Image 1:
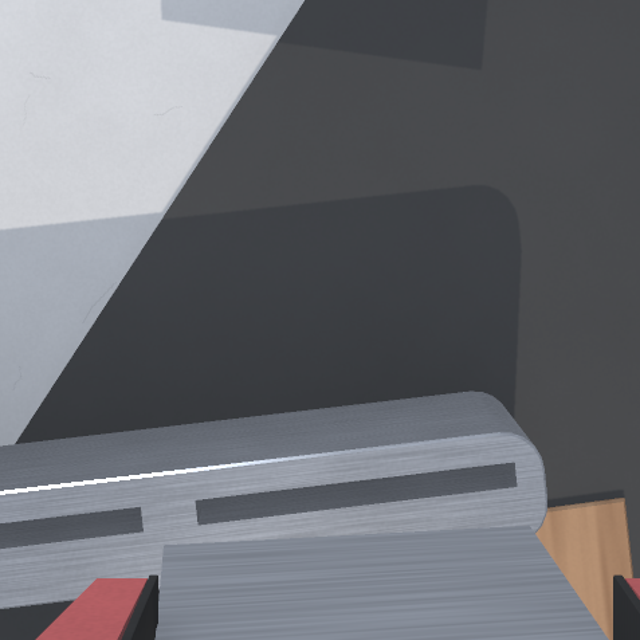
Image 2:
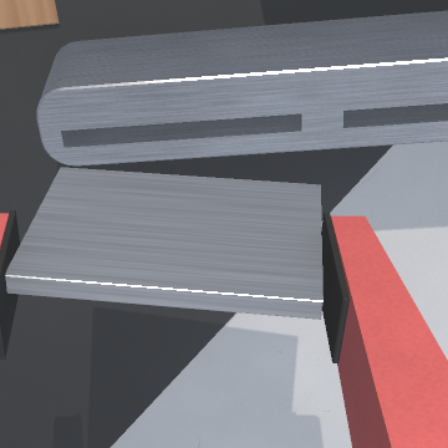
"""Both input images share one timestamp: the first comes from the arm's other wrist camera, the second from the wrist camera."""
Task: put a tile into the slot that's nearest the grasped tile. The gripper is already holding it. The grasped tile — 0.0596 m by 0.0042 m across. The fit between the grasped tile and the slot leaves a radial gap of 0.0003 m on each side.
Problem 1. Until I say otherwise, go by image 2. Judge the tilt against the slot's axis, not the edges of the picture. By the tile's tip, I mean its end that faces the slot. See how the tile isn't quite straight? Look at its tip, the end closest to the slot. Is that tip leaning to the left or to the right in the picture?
Right

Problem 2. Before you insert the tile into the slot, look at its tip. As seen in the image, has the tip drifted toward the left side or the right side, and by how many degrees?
The right side, 5 degrees

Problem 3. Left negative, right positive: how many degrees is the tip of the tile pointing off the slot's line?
5°

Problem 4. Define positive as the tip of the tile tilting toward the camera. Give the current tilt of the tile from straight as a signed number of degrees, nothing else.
-4

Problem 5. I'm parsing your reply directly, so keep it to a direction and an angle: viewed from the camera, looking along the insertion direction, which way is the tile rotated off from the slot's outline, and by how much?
clockwise 6°

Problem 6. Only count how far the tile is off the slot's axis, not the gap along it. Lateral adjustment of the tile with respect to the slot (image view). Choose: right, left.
Left
